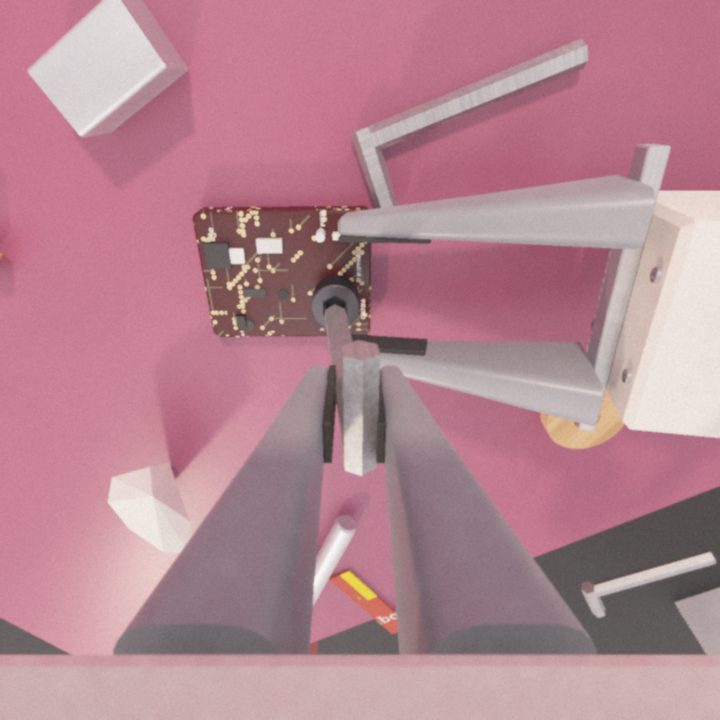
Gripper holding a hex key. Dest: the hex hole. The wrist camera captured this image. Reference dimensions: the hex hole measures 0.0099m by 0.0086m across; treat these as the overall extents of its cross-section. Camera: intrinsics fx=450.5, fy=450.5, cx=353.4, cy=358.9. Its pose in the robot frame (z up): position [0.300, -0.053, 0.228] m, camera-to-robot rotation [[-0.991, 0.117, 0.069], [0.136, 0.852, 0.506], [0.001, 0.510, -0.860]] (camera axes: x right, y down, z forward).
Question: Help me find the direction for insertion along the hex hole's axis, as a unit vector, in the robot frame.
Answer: [0.00, 0.00, -1.00]
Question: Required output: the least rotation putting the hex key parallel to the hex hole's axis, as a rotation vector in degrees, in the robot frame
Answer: [1, 6, 0]
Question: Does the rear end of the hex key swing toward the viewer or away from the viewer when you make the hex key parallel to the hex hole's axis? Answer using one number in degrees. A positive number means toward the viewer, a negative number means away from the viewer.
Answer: -1.0
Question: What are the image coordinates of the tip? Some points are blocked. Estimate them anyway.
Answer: [334, 314]
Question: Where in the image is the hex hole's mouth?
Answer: [335, 308]
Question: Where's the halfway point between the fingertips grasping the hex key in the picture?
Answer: [354, 381]
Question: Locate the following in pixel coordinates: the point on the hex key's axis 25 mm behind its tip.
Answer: [340, 342]
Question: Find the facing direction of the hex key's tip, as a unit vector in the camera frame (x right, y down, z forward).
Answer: [-0.11, -0.50, 0.86]
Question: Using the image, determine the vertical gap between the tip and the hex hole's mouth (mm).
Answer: 5.9
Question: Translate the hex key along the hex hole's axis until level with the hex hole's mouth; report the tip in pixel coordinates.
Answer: [335, 308]
